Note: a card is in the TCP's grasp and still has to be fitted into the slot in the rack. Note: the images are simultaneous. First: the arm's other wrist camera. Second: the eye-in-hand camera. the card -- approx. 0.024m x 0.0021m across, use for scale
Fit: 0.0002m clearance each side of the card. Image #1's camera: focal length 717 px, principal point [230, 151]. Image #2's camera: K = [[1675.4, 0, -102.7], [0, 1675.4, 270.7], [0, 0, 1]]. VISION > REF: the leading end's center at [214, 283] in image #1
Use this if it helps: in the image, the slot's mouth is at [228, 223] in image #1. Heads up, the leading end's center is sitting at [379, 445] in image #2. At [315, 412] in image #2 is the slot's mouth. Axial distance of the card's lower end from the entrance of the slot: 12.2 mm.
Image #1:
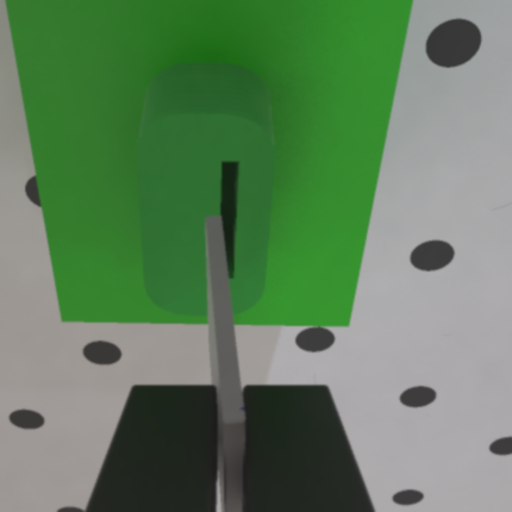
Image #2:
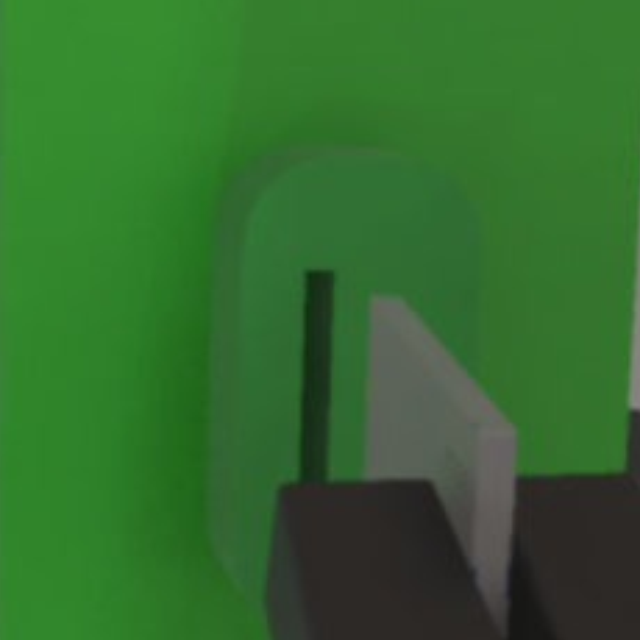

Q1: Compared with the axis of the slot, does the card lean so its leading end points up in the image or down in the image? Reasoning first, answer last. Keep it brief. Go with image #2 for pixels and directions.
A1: Leading end at [379, 445]
10 mm back along its center line: [407, 491]
If it were straight, that would be at [419, 480]
The difference has a component of 12.2 px down in the image
At about 13.57 px/mm, that's 12.2 / 13.57 = 0.9 mm
Its tail end leans asin(0.9 / 10) = 5° that way, so its leading end points up in the image
Answer: Up
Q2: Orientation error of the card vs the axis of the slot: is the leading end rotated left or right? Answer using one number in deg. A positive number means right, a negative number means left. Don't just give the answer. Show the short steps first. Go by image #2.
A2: Leading end at [379, 445]
10 mm back along its center line: [407, 491]
If it were straight, that would be at [419, 480]
The difference has a component of 11.1 px left
At about 13.94 px/mm, that's 11.1 / 13.94 = 0.8 mm
Its tail end leans asin(0.8 / 10) = 5° that way, so its leading end points right
Answer: +5
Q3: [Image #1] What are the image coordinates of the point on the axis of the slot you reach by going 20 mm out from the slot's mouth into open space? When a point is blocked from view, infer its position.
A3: [227, 327]
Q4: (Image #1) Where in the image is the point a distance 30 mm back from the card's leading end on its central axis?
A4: [232, 479]
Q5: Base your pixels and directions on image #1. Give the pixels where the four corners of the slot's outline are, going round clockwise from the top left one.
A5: [221, 161], [239, 161], [233, 278], [218, 278]
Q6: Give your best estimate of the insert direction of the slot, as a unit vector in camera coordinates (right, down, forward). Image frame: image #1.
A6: [0.00, -0.60, 0.80]
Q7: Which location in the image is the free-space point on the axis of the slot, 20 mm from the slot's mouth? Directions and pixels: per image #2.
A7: [384, 474]
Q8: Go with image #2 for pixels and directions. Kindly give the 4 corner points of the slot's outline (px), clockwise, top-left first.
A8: [305, 269], [335, 269], [325, 551], [296, 551]
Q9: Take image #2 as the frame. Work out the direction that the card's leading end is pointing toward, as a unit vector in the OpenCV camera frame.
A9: [0.08, -0.23, 0.97]
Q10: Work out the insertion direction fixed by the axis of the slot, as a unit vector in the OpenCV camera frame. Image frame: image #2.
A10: [0.00, -0.14, 0.99]
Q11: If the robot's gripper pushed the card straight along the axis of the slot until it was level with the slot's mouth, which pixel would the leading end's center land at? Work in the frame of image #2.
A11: [337, 410]
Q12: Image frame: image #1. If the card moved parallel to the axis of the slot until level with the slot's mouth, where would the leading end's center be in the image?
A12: [215, 224]
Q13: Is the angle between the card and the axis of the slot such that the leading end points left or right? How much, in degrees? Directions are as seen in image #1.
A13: Left, 5°
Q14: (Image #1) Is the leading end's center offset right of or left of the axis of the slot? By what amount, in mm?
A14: Left, 1.9 mm
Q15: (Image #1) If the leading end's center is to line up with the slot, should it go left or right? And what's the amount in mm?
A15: Right, 1.9 mm
